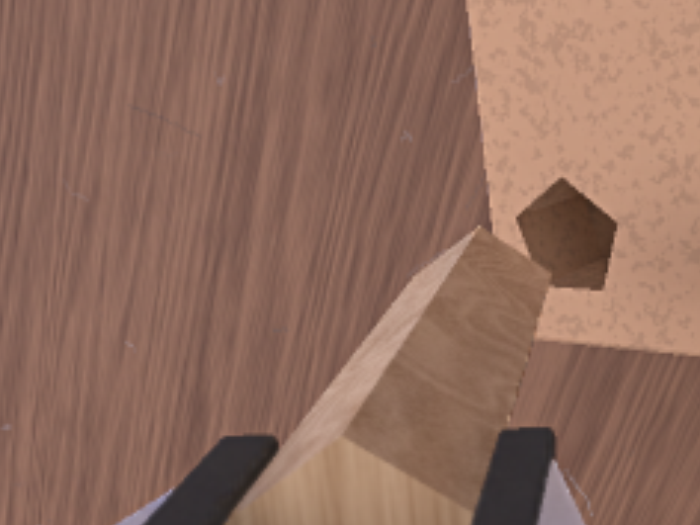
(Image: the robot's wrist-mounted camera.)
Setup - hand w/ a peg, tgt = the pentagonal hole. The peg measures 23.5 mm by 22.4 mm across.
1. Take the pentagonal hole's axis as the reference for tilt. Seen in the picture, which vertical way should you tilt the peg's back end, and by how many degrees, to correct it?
Up, 10°
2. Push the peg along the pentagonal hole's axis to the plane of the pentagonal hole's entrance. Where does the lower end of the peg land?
[584, 253]
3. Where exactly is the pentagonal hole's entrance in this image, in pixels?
[567, 239]
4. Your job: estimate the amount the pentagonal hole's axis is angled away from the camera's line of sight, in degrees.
35°
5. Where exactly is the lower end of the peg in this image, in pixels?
[485, 296]
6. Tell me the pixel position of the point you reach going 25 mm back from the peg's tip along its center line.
[464, 337]
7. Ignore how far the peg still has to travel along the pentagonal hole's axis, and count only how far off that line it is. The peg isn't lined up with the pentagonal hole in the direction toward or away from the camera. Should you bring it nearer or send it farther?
Farther
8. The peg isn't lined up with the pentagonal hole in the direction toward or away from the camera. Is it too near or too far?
Too near
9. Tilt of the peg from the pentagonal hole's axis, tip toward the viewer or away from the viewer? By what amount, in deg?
away, 27°
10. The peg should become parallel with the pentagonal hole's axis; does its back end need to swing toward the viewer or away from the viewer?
away
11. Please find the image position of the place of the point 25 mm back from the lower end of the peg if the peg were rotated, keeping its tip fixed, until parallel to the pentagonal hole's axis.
[390, 337]
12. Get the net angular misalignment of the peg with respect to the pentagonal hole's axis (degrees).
28°
